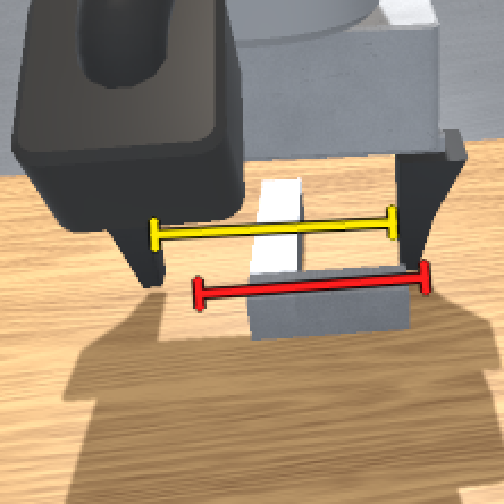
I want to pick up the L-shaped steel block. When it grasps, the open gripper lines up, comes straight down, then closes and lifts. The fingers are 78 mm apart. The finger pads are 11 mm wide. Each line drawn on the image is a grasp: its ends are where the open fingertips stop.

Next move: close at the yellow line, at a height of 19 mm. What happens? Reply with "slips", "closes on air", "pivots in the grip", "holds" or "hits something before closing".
closes on air
